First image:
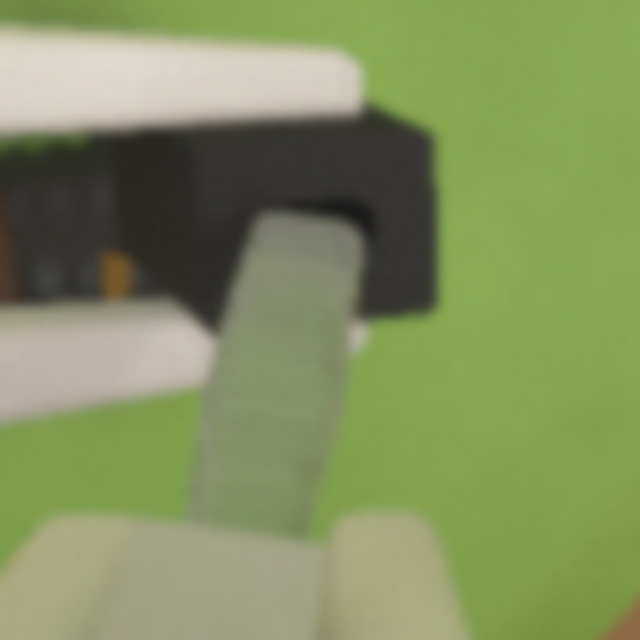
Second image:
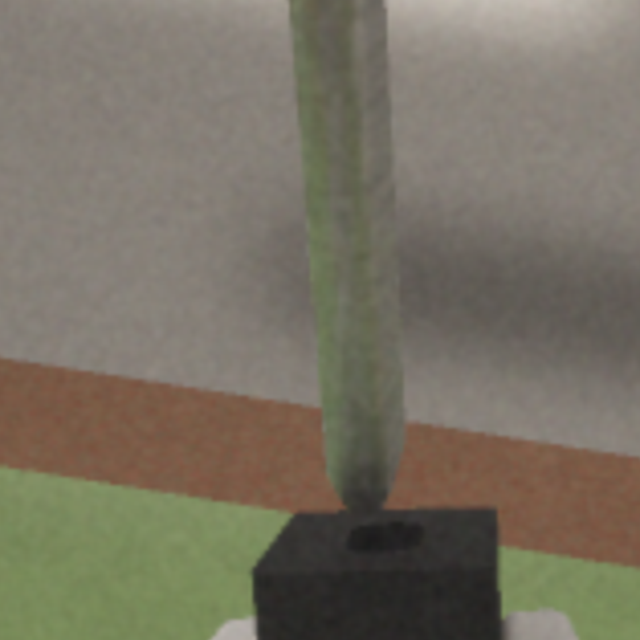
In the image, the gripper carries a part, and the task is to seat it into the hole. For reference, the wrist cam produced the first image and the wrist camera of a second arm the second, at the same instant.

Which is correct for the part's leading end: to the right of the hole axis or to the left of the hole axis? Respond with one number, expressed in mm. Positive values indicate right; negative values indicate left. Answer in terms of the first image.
-2.4
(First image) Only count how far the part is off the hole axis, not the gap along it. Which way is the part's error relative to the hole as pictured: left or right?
Left
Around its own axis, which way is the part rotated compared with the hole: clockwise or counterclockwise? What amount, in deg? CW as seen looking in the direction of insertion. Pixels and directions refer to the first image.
clockwise, 10 degrees
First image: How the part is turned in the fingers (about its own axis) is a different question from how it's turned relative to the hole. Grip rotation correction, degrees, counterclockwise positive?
+10°
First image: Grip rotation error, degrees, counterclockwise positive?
-10°
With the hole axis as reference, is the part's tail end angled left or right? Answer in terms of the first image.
left
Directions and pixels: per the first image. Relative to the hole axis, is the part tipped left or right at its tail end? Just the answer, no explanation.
left
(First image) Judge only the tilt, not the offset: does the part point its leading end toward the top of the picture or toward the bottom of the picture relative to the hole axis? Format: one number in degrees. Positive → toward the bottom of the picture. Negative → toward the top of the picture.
-1
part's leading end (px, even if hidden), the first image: [308, 233]
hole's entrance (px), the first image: [320, 232]
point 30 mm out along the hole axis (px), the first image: [426, 304]
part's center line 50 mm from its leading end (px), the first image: [273, 399]
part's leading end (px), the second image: [369, 497]
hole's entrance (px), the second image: [385, 536]
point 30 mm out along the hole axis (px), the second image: [368, 172]
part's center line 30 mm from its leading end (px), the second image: [346, 135]
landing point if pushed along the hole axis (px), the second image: [371, 543]
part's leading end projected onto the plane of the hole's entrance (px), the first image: [296, 225]
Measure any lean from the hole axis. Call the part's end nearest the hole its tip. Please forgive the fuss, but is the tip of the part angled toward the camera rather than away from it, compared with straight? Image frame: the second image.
No
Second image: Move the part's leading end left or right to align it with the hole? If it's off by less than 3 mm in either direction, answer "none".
none
